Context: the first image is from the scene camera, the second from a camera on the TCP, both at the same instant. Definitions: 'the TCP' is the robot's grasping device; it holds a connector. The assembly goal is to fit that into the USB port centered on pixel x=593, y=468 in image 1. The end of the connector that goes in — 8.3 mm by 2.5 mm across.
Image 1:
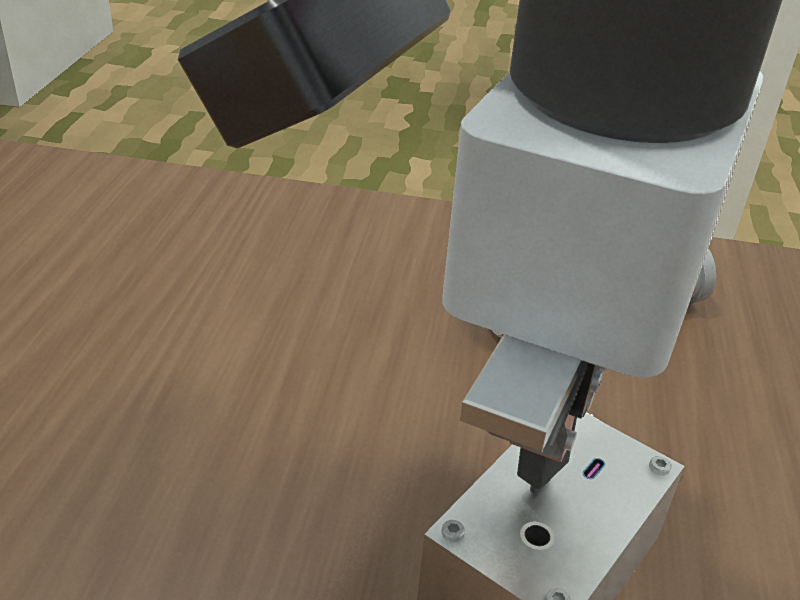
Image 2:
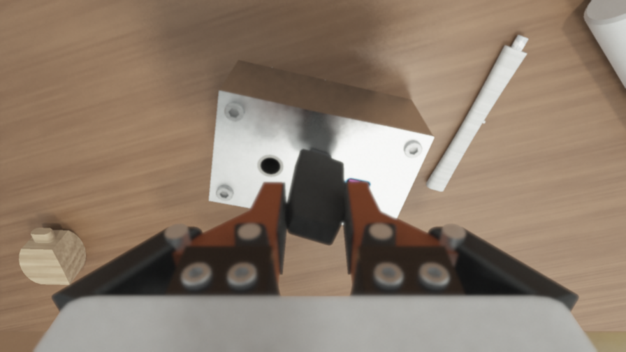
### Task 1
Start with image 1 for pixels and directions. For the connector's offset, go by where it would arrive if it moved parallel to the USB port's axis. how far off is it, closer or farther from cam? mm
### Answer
closer, 12.3 mm
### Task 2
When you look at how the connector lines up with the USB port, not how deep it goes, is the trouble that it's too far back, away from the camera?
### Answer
No
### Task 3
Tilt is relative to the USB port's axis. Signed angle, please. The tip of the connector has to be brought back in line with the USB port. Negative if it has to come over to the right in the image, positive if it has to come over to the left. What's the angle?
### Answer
2.3°
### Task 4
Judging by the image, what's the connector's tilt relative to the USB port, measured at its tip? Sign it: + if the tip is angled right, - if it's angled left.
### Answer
2.3°
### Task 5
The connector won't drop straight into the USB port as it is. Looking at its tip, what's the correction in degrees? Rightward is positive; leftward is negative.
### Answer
-2.3°
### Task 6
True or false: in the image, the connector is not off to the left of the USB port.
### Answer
False
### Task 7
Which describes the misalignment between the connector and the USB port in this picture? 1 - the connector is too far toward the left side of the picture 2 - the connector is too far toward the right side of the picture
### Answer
1
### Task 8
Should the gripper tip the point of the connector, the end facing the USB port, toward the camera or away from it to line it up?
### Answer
Toward the camera
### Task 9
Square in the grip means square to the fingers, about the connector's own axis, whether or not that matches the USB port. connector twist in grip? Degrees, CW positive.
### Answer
+18.9°
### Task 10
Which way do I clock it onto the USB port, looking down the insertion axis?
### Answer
Counterclockwise
